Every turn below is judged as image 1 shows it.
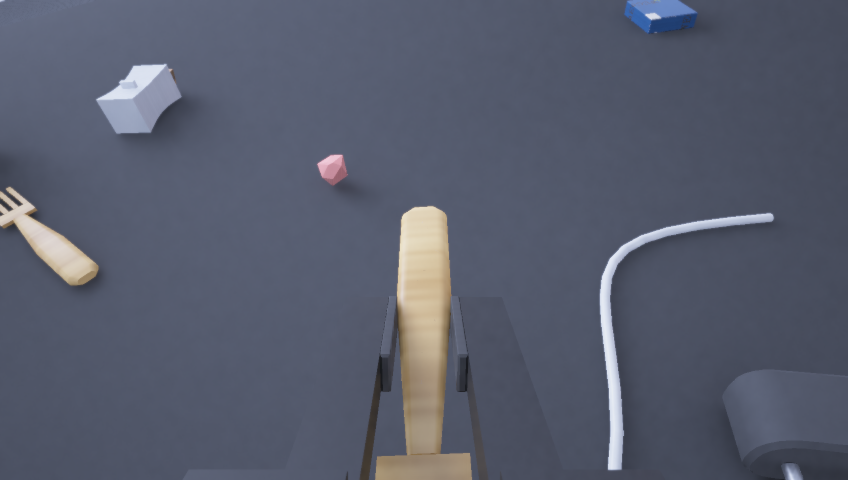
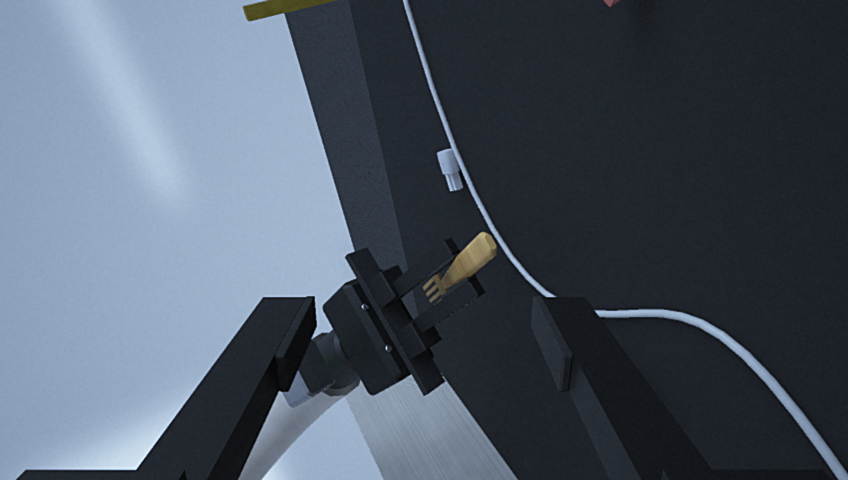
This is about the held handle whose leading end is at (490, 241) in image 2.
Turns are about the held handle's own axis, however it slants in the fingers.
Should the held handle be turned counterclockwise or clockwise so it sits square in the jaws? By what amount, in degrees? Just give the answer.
Clockwise, 4°
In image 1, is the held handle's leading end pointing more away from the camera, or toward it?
Away
